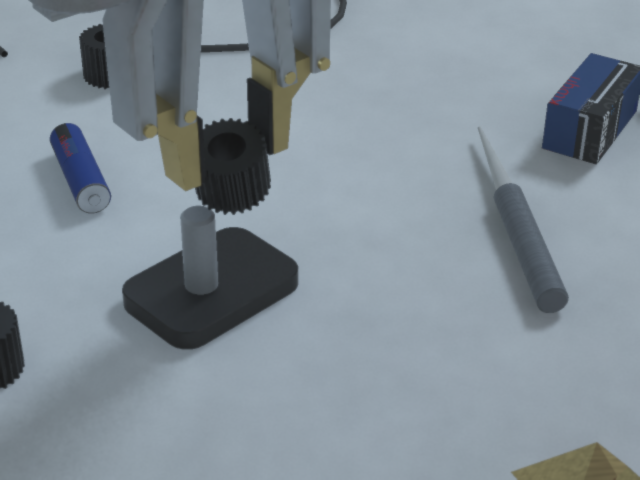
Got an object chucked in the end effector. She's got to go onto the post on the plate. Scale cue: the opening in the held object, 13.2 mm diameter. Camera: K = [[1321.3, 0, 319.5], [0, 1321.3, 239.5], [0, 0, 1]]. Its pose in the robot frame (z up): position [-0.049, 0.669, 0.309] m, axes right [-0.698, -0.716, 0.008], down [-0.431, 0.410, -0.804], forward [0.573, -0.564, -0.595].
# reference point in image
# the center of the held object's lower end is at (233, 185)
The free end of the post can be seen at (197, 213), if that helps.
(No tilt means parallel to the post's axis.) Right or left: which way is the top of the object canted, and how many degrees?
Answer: Left, 5.0 degrees

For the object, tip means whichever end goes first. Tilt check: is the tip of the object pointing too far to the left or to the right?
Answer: right

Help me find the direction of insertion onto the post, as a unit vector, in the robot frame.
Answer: [0.00, 0.00, -1.00]

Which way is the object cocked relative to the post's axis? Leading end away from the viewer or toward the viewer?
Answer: Away

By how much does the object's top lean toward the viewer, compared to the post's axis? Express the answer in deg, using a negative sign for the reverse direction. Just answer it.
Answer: +15.2

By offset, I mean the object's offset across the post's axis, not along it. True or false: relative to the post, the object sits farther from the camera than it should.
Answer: True

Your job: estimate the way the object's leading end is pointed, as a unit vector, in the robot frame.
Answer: [0.15, -0.23, -0.96]

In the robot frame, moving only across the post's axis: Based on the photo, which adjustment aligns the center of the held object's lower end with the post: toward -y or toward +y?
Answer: +y

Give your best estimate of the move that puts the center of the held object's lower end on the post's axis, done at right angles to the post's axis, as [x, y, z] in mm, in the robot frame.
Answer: [1.0, 16.0, 0.0]

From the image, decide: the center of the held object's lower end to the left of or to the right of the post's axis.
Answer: Right

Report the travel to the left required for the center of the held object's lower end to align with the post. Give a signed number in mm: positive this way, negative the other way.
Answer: +13

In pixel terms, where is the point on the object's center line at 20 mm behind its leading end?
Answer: (227, 147)

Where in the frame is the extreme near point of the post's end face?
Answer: (197, 221)

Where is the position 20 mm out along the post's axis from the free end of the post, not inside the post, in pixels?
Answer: (194, 165)

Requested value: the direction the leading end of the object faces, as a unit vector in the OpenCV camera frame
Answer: [0.06, 0.61, 0.79]

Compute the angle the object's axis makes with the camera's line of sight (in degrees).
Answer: 40.9°

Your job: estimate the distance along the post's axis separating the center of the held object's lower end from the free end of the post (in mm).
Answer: 5 mm

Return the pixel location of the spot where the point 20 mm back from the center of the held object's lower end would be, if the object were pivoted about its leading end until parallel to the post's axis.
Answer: (231, 137)

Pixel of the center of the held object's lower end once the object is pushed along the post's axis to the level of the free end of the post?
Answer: (233, 196)

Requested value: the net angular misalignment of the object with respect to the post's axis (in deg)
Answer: 16.0°
